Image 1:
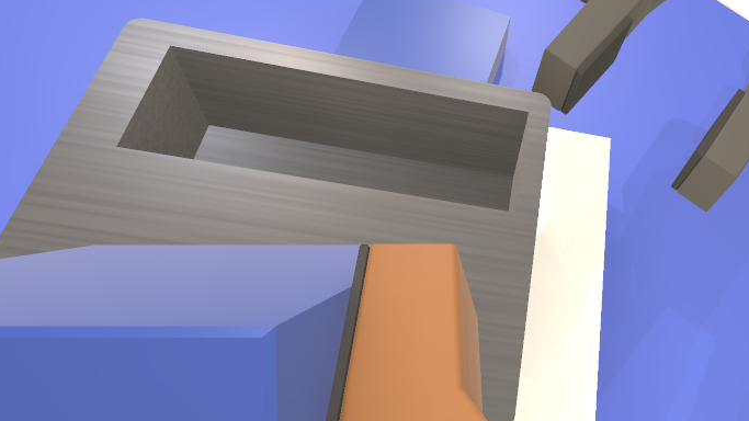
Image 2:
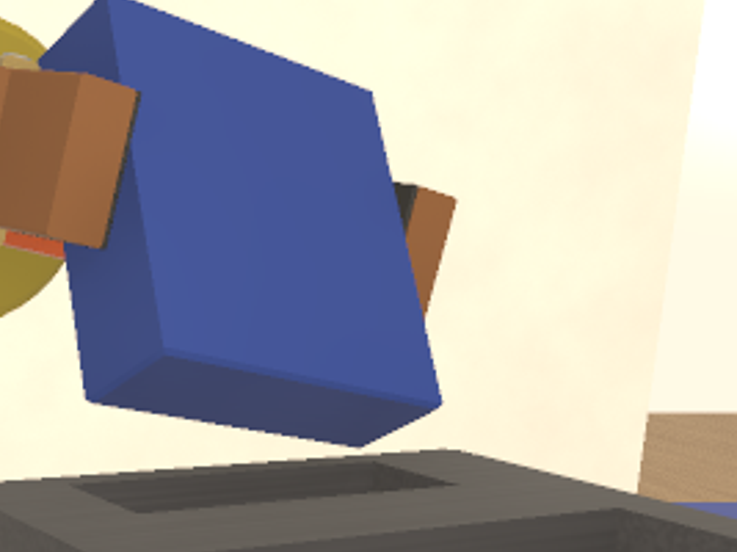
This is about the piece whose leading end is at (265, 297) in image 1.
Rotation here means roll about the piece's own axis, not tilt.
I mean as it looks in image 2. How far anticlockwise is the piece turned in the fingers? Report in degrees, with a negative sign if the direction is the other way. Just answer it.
0.0
